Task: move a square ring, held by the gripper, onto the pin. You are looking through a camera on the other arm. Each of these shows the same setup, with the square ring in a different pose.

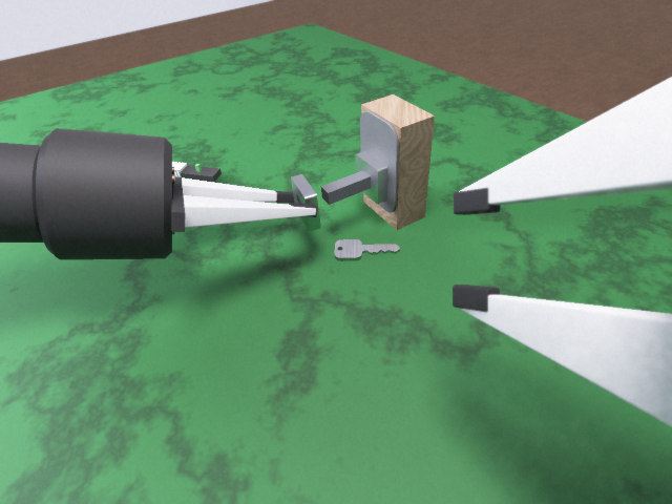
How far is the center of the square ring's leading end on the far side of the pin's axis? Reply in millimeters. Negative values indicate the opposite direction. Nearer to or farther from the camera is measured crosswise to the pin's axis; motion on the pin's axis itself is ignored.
-0.2
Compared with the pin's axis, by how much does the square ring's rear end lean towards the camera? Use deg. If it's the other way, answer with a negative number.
-6
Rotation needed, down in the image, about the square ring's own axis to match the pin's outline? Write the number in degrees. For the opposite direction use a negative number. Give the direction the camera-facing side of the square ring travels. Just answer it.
0
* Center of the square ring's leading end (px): (311, 201)
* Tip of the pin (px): (325, 195)
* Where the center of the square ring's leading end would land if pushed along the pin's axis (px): (325, 195)

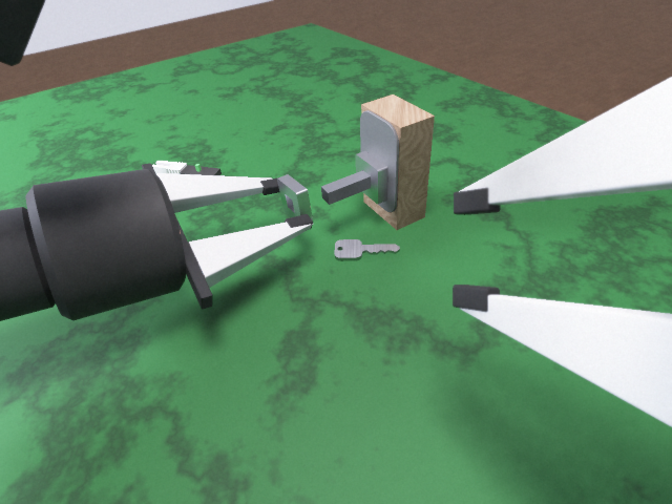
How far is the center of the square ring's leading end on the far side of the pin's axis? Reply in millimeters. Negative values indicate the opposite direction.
6.5
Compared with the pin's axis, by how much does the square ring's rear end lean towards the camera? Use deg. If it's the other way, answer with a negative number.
2
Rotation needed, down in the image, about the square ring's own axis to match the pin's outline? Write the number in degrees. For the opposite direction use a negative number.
5
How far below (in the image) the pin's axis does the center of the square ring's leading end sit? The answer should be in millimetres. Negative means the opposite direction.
-3.8
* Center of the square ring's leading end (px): (300, 199)
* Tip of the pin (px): (325, 195)
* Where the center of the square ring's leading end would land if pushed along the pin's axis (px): (319, 191)

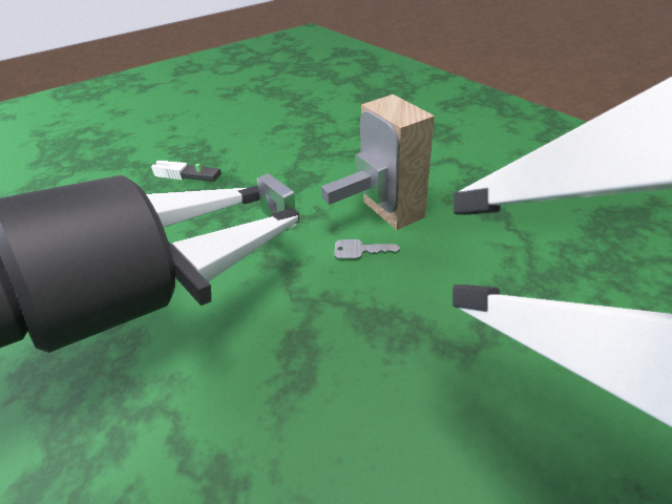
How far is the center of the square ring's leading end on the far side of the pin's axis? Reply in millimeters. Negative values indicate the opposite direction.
-1.5
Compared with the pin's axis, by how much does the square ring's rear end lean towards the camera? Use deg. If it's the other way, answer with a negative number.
10
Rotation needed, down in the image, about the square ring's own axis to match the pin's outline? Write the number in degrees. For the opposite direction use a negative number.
-4
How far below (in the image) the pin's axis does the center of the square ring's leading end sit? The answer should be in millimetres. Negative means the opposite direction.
-7.8
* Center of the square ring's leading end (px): (282, 199)
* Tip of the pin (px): (325, 195)
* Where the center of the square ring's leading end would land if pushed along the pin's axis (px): (321, 184)

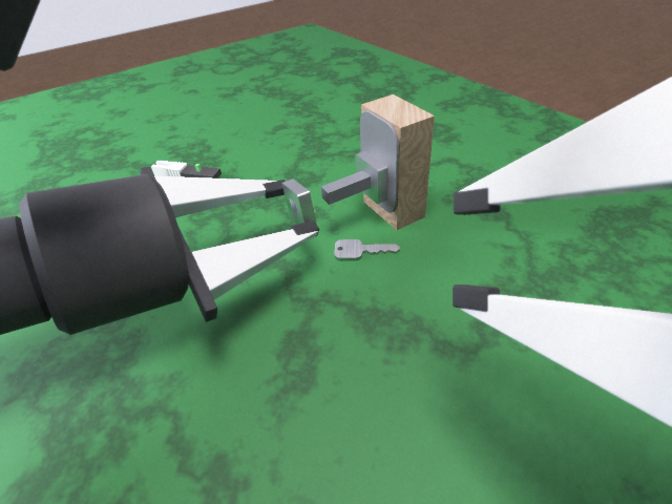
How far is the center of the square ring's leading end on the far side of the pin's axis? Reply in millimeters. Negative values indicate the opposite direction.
-4.0
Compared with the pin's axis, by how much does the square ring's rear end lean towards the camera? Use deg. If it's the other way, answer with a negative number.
-2
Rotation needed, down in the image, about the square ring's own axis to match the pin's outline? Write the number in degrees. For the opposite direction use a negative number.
11
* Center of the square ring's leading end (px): (305, 203)
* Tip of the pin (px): (325, 195)
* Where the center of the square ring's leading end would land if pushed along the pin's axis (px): (327, 195)

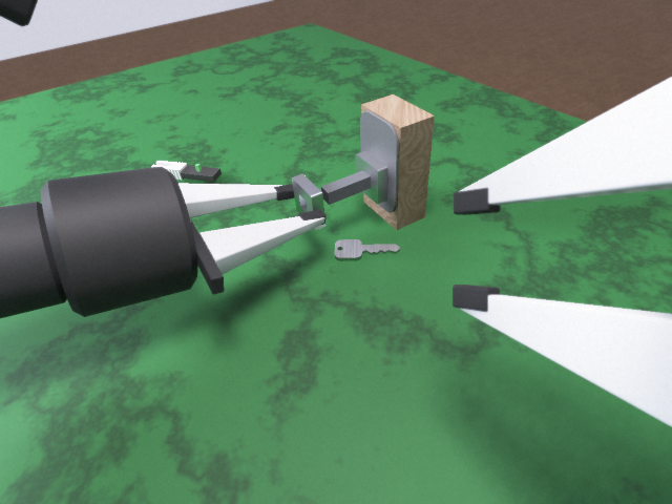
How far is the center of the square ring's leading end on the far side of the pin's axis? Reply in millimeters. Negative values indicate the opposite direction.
0.0
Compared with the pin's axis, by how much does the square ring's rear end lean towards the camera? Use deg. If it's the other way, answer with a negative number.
0
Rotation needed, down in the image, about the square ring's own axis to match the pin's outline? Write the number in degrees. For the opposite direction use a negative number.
0
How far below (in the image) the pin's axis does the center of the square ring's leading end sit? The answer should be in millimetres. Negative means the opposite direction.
0.0
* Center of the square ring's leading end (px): (314, 199)
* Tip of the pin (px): (325, 195)
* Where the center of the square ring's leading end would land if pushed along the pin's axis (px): (325, 195)

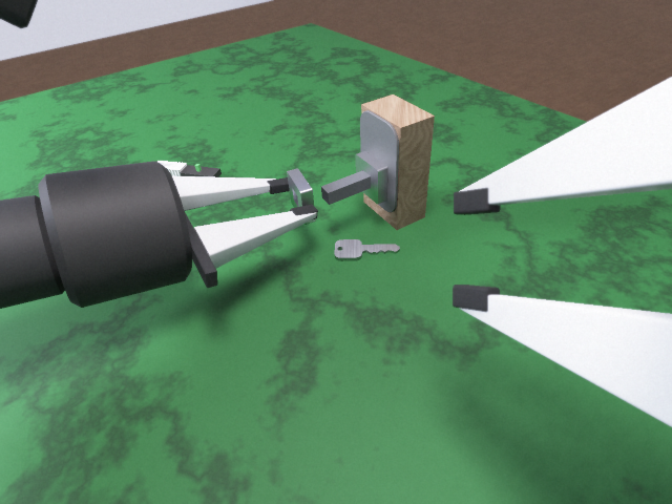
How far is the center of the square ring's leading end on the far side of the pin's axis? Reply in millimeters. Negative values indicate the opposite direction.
7.6
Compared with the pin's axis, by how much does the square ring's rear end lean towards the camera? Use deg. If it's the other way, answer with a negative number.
-6
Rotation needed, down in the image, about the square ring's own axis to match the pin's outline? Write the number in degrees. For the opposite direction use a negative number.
-2
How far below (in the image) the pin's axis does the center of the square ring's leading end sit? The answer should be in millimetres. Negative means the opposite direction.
-5.0
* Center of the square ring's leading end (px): (306, 194)
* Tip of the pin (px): (325, 195)
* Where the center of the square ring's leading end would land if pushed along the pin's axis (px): (318, 190)

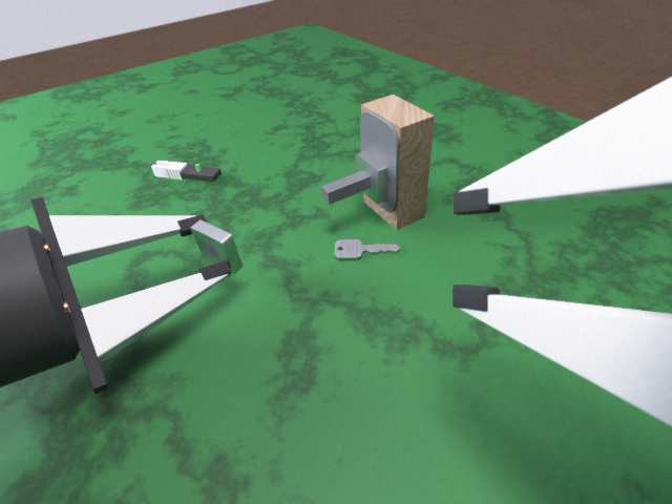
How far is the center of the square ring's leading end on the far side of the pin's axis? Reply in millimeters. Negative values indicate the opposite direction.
-1.2
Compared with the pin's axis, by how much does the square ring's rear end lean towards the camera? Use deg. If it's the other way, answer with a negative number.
18
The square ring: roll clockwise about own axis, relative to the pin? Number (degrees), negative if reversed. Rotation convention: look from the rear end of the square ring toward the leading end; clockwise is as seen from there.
1
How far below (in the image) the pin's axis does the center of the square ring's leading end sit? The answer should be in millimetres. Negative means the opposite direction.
4.0
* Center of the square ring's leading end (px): (222, 243)
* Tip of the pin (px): (325, 195)
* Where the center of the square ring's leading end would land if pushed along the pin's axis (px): (327, 201)

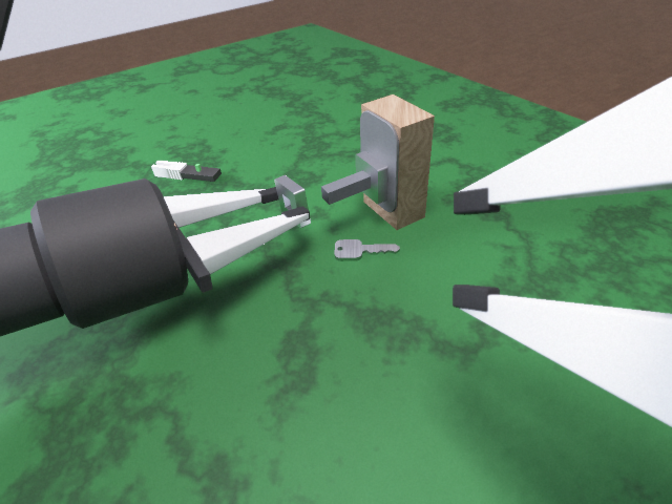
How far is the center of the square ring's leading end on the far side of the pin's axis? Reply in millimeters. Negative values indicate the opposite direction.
12.3
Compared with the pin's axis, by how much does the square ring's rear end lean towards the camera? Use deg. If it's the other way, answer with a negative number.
3
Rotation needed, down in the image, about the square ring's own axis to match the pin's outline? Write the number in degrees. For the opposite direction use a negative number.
5
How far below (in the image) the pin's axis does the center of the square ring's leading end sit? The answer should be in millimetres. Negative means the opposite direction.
-4.6
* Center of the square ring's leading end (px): (297, 199)
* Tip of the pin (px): (325, 195)
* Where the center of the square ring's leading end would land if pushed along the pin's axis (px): (316, 191)
